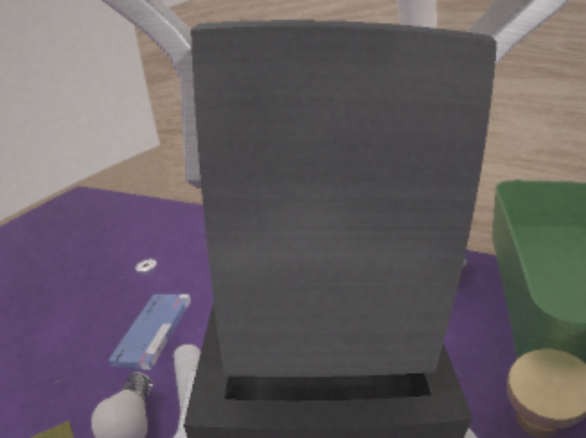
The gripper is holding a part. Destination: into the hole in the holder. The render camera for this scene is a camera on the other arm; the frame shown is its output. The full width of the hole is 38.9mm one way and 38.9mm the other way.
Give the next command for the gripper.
It's lined up and straight, so guide it straight in.
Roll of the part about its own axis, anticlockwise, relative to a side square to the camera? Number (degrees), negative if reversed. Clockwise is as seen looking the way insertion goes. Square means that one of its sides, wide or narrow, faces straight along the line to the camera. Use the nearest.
5
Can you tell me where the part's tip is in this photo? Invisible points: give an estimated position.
(325, 313)
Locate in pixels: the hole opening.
(324, 332)
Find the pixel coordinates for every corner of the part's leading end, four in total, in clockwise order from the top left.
(246, 268), (392, 268), (429, 372), (229, 375)
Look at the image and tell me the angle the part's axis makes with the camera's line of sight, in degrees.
52 degrees
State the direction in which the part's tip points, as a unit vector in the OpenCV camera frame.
[0.00, 0.87, 0.48]
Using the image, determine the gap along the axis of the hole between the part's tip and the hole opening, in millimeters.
5.2 mm
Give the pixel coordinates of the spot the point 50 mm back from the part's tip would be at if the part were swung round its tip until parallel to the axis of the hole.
(334, 65)
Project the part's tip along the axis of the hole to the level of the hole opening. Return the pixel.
(324, 332)
